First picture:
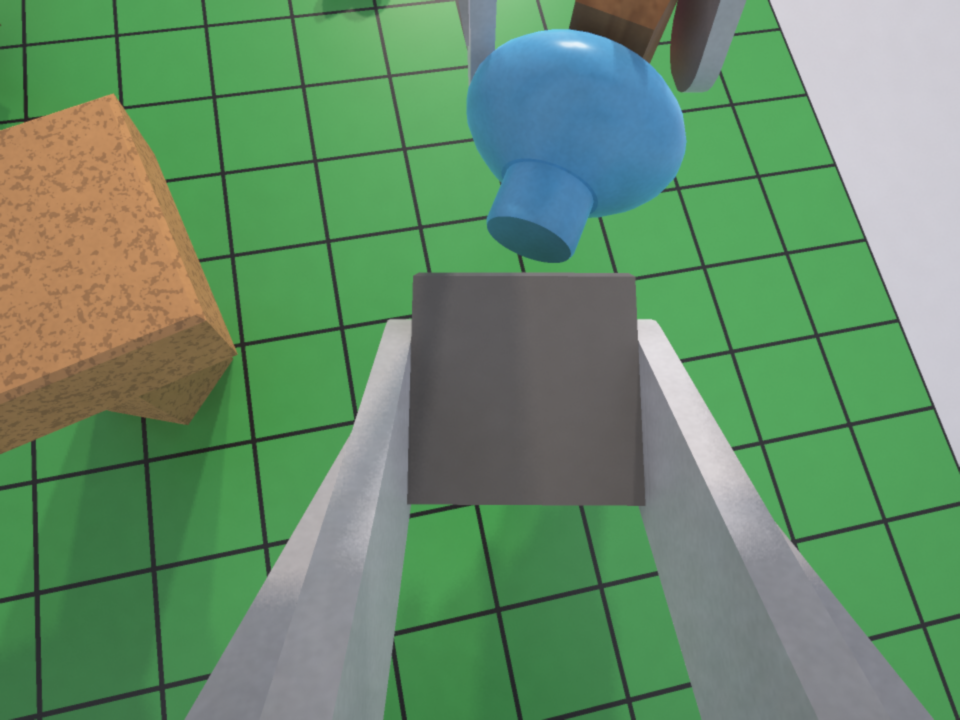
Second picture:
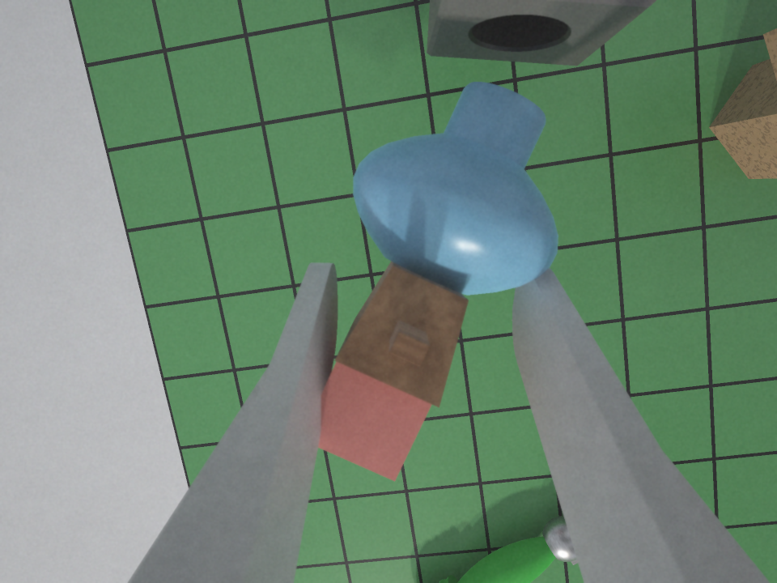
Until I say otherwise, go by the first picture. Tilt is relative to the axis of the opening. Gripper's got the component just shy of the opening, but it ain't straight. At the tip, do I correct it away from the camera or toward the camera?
Away
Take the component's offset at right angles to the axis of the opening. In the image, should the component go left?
Yes
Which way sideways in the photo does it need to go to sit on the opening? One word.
left
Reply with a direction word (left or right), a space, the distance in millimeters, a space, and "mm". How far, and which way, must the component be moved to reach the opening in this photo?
left 1 mm
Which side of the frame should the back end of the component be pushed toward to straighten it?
Left
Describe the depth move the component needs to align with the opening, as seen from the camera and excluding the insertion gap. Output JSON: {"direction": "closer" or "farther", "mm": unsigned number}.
{"direction": "closer", "mm": 2}
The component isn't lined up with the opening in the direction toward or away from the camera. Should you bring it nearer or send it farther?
Nearer
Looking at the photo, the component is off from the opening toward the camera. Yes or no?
No
